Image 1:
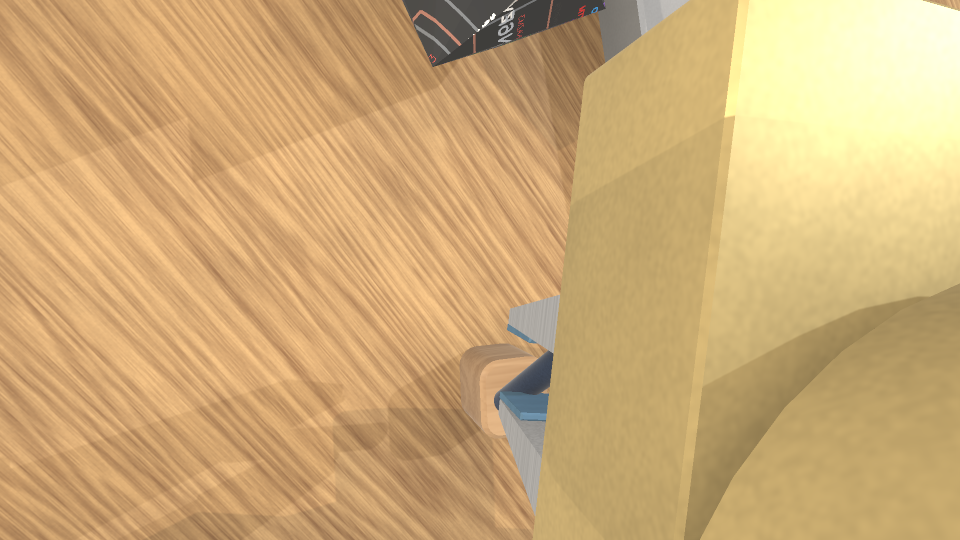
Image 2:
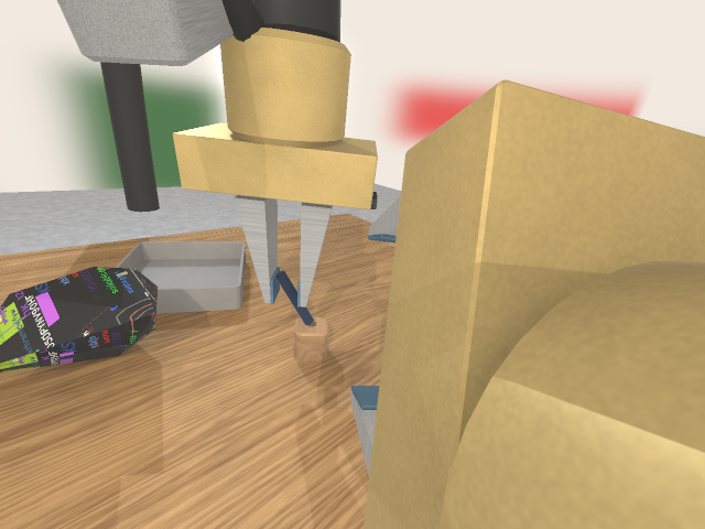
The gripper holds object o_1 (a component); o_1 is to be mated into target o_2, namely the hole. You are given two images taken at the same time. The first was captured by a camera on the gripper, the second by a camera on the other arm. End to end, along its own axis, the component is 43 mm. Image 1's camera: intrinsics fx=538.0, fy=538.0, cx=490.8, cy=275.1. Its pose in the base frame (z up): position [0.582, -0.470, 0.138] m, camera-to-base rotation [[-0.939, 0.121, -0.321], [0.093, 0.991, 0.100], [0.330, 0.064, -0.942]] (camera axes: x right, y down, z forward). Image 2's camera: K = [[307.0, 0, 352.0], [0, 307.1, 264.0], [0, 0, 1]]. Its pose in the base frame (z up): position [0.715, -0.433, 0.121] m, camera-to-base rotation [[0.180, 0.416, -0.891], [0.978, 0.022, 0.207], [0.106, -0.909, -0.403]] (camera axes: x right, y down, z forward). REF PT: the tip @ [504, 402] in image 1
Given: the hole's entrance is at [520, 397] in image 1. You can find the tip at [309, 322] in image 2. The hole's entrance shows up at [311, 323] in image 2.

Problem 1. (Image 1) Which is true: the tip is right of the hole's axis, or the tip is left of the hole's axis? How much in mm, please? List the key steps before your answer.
Tip at [504, 402], hole at [520, 397]
Gap along the axis ≈ 6.5 mm
Pushed straight in, it lands at [497, 396]
Its miss has a component of 23.5 px left
Scale that way ≈ 3.05 px/mm
Offset = 23.5 / 3.05 = 7.7 mm
Answer: 7.7 mm left
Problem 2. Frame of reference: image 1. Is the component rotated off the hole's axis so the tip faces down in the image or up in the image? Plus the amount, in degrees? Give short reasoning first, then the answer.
Tip at [504, 402]
30 mm back along its center line: [545, 371]
If it were straight, that would be at [548, 437]
The difference has a component of 61.0 px up in the image
At about 4.01 px/mm, that's 61.0 / 4.01 = 15.2 mm
Its rear end leans asin(15.2 / 30) = 30° that way, so its tip points down in the image
Answer: 30 degrees down
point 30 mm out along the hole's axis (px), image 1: [564, 429]
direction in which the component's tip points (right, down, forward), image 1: [-0.32, 0.45, 0.83]
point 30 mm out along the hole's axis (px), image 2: [313, 288]
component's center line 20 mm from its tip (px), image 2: [296, 300]
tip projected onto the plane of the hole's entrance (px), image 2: [309, 330]
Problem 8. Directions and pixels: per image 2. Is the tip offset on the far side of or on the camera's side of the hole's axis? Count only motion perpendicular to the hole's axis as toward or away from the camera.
camera's side
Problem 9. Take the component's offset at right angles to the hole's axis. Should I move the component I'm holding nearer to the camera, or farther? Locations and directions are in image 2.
I should move it farther.
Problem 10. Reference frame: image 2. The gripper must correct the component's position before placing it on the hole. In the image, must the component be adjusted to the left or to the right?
To the right
